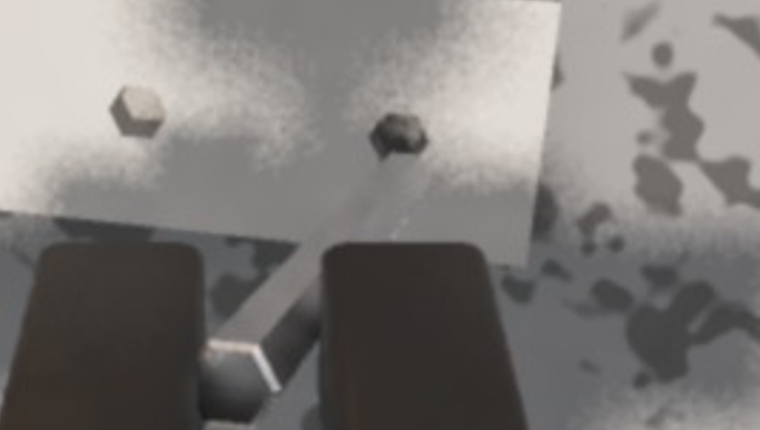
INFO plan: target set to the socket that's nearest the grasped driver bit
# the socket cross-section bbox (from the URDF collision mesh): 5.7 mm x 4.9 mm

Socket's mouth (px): (398, 139)
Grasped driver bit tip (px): (405, 177)
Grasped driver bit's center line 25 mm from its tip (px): (356, 236)
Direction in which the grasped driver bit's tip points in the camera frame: [0.23, -0.12, 0.97]
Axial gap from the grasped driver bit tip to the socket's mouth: 10.5 mm
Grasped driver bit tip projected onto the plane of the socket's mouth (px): (407, 139)
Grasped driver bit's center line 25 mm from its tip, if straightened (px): (397, 295)
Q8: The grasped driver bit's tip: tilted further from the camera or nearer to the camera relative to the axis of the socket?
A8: Further
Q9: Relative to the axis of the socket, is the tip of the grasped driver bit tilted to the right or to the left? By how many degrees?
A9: 7° right
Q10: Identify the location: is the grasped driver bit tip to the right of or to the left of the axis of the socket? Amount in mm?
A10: 0.8 mm right
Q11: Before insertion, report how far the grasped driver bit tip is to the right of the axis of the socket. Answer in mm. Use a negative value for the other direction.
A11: +0.8
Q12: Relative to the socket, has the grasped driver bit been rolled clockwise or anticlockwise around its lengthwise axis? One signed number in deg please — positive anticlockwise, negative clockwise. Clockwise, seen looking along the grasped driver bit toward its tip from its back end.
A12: +4
